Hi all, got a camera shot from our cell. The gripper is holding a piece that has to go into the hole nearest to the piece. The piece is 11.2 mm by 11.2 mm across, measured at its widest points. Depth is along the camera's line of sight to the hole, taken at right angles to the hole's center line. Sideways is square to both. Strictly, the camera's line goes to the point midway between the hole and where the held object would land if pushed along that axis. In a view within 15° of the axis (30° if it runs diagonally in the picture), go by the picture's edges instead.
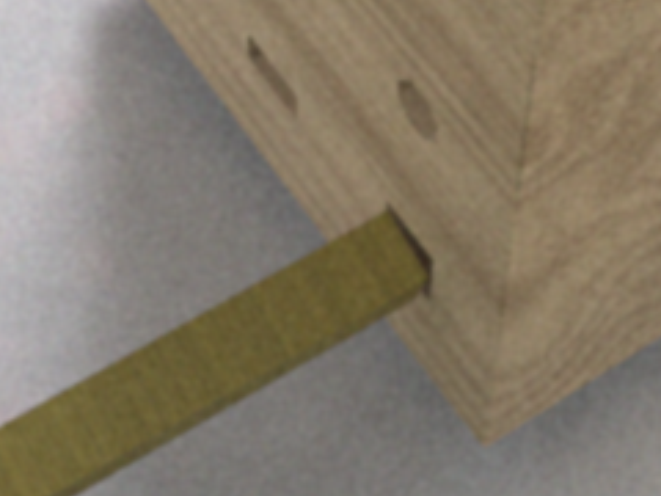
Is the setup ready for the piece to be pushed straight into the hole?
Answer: Not yet. Twist the piece 16° counterclockwise, as seen from its tail end. Then push it straight in.
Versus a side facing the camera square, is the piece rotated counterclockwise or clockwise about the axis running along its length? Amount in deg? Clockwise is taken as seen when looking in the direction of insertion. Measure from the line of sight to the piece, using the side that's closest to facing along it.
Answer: Counterclockwise, 10°
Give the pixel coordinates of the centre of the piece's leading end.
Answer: (400, 255)
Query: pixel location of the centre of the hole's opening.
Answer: (408, 251)
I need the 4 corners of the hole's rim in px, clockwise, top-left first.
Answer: (386, 199), (433, 259), (430, 302), (383, 242)
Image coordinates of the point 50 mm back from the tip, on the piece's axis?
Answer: (89, 432)
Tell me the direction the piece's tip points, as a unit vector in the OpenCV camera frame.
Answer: [0.84, -0.40, 0.36]
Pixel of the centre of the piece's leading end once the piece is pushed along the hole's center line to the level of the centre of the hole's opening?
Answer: (407, 251)
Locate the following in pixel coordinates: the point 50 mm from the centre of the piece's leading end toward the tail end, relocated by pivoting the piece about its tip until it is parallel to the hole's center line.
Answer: (92, 435)
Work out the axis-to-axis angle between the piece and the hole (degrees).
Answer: 1°
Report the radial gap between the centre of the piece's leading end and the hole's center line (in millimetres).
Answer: 0.2 mm
